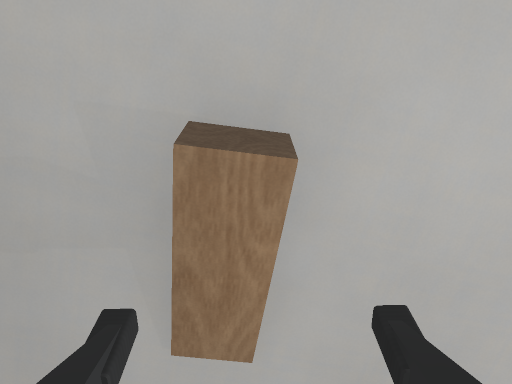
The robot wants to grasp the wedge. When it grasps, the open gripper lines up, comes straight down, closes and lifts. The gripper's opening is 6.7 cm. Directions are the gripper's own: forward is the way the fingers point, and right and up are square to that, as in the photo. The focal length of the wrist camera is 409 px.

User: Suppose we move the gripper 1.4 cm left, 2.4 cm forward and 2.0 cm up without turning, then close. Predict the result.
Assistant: It's held firmly, and lifts cleanly.

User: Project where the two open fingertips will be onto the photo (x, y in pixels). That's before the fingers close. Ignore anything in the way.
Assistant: (106, 219) and (314, 217)

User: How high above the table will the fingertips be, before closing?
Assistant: 0.9 cm

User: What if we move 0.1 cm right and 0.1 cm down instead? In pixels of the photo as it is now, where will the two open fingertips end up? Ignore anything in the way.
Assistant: (140, 322) and (373, 318)
